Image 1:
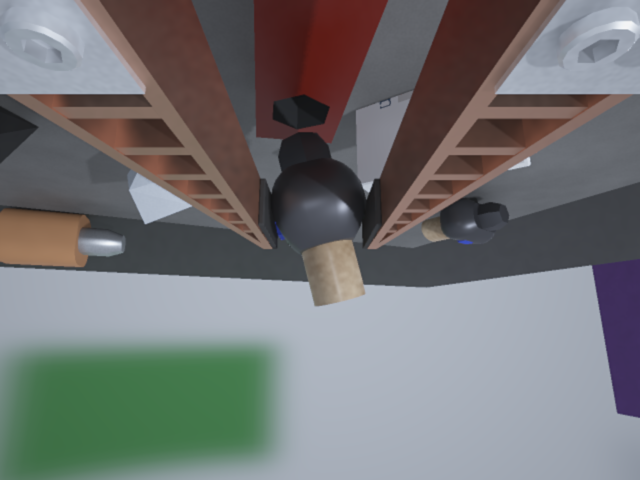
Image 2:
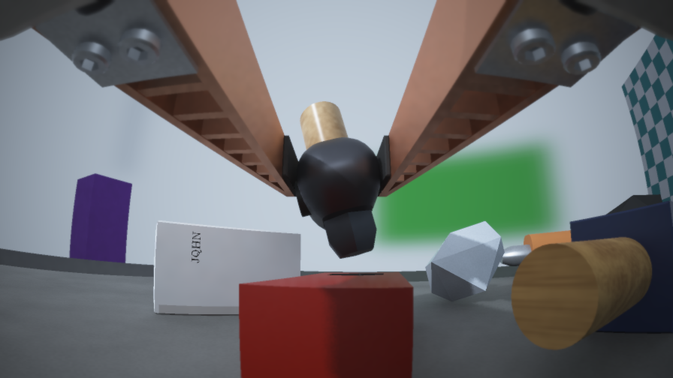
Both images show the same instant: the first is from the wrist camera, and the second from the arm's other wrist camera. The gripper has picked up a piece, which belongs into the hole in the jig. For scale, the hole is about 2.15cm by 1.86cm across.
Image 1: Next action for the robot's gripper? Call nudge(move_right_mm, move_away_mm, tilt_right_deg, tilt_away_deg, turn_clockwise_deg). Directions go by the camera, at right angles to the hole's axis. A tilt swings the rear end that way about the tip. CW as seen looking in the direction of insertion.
nudge(0.1, -5.4, -14, -5, 9)
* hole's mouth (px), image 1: (300, 113)
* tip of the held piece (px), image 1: (299, 140)
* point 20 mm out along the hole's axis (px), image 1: (299, 167)
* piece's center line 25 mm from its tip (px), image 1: (316, 208)
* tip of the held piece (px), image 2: (356, 253)
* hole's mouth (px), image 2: (356, 274)
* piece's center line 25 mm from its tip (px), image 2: (339, 189)
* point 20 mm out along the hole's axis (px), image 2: (355, 216)
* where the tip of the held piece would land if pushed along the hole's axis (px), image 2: (356, 273)
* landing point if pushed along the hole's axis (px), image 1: (299, 121)
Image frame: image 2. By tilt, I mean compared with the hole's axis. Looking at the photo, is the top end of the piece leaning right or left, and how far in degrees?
Left, 14°
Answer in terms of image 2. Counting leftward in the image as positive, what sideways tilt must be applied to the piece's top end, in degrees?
-14°
